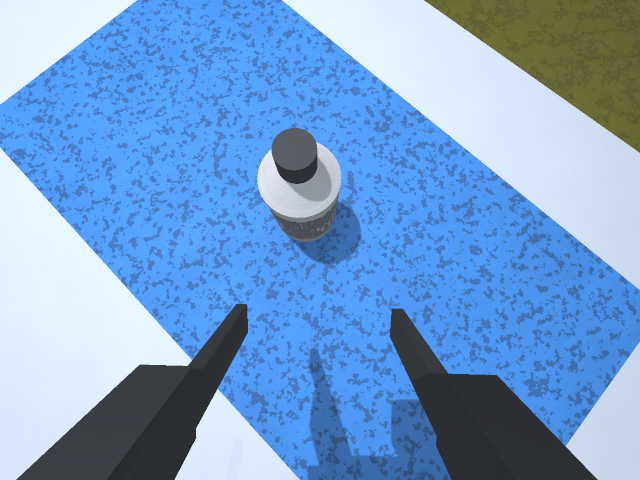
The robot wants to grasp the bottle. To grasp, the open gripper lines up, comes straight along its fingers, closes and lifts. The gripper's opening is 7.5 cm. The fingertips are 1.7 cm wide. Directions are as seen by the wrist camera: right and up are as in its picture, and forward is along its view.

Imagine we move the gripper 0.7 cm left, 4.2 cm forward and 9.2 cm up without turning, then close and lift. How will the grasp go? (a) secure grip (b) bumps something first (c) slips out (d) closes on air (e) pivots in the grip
a

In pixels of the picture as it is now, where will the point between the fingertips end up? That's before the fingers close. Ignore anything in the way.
(308, 167)

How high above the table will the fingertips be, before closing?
12.1 cm

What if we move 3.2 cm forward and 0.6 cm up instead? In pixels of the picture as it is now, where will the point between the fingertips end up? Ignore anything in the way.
(319, 296)

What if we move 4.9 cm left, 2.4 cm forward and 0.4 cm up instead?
(239, 302)

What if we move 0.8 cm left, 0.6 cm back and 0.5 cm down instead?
(303, 335)

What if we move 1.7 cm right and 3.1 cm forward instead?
(345, 306)

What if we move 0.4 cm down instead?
(319, 328)

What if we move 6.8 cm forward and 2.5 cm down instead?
(319, 327)

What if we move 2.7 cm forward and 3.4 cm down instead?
(319, 363)

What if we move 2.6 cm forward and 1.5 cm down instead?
(319, 332)
